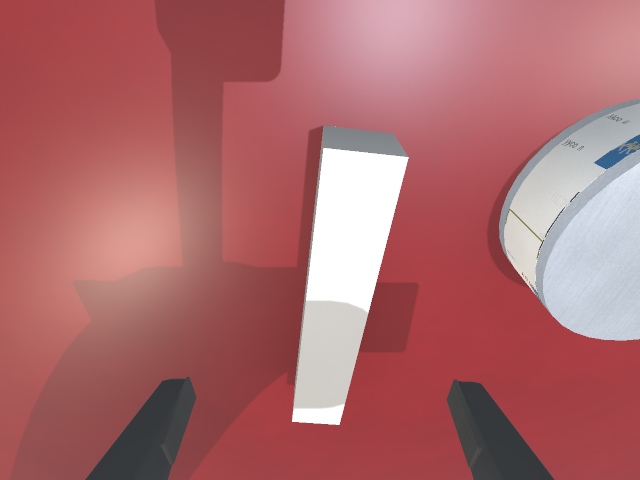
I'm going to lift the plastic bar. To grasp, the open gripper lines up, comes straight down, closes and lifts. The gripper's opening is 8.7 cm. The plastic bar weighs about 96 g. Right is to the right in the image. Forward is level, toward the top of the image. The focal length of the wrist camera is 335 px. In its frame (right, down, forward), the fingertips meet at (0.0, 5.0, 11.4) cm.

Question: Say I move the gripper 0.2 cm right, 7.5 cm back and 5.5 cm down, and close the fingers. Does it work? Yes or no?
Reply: Yes

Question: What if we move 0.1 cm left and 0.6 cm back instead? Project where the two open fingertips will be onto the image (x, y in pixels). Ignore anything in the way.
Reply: (193, 396) and (443, 399)

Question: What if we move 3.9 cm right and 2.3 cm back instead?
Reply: (308, 425) and (539, 427)
